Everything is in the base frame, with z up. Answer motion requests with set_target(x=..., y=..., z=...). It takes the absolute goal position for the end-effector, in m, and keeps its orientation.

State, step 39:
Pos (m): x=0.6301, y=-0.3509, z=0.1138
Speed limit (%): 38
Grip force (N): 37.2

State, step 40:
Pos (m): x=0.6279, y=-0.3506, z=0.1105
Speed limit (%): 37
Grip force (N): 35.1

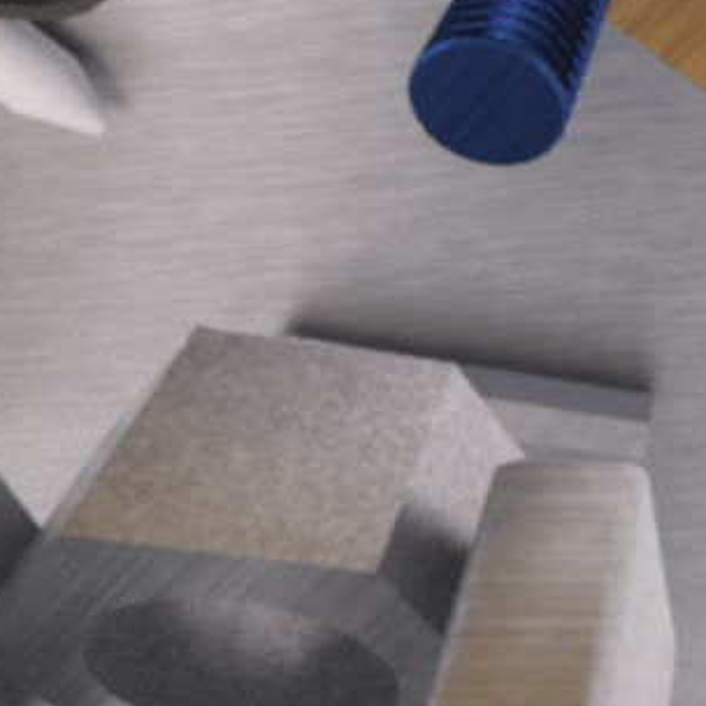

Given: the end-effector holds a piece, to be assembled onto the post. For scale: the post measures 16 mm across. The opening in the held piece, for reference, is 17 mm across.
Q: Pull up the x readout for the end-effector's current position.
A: 0.6279

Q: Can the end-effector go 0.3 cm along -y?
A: set_target(x=0.6279, y=-0.3536, z=0.1105)

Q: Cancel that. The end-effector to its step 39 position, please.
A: set_target(x=0.6301, y=-0.3509, z=0.1138)

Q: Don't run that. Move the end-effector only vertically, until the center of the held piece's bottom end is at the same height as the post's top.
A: set_target(x=0.6279, y=-0.3506, z=0.0712)
